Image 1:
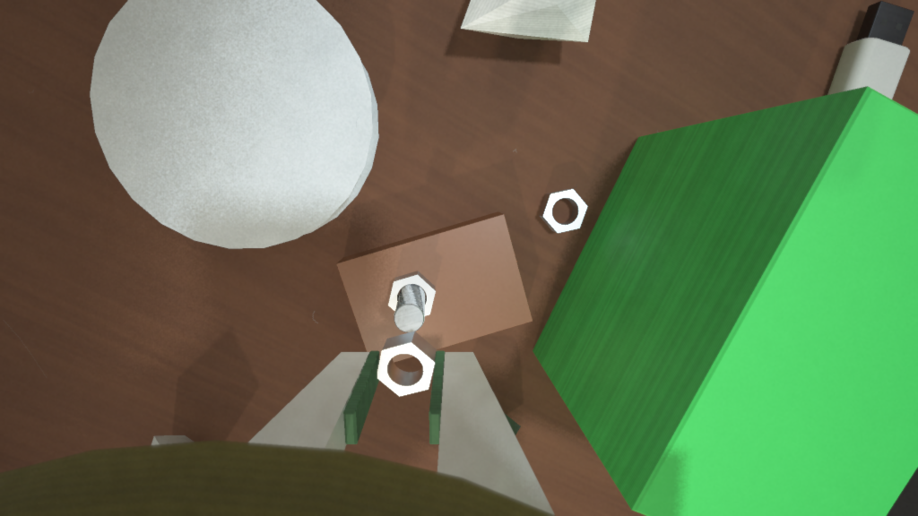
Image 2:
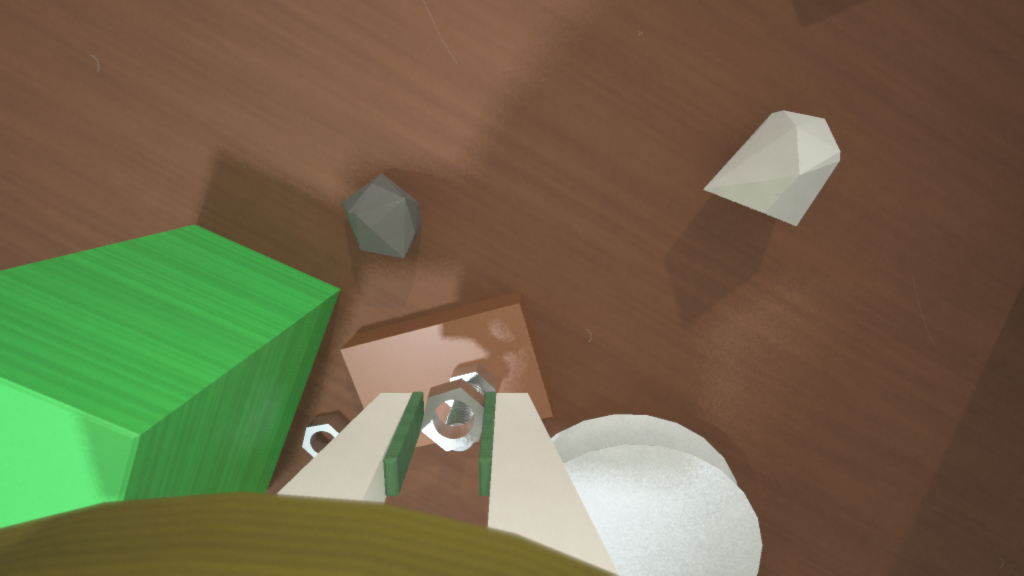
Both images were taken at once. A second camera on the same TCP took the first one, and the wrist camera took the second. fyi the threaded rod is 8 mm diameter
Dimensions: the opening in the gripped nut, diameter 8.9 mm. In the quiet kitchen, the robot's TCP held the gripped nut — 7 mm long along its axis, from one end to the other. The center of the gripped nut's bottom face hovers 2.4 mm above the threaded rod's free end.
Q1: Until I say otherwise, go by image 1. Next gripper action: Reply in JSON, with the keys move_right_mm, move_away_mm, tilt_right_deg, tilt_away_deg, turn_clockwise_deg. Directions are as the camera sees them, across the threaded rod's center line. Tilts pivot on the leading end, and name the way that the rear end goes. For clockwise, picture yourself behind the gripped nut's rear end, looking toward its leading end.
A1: {"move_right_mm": -1.3, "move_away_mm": -9.2, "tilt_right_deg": 5, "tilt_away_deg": -8, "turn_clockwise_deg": 0}

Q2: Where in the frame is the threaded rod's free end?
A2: (409, 318)

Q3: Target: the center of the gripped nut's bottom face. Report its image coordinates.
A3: (409, 356)

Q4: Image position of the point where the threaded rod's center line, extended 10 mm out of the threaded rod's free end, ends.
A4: (407, 330)

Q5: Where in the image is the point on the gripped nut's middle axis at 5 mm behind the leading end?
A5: (406, 366)

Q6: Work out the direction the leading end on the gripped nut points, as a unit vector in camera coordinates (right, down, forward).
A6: [0.05, -0.29, 0.96]

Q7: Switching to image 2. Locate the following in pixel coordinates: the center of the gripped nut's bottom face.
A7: (455, 407)

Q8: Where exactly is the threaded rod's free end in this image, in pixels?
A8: (458, 437)

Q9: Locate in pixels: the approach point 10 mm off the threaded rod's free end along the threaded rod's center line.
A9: (450, 462)

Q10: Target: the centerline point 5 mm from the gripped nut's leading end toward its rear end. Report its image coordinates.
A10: (453, 416)

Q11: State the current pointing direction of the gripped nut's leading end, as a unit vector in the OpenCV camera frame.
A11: [-0.05, -0.17, 0.98]

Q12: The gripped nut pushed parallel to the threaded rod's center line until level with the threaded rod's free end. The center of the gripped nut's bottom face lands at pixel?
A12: (456, 402)

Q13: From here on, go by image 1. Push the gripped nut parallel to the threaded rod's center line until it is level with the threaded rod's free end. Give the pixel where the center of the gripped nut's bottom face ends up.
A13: (409, 353)

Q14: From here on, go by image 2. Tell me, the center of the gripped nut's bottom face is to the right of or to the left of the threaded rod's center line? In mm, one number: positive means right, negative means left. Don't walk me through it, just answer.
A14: -2.7
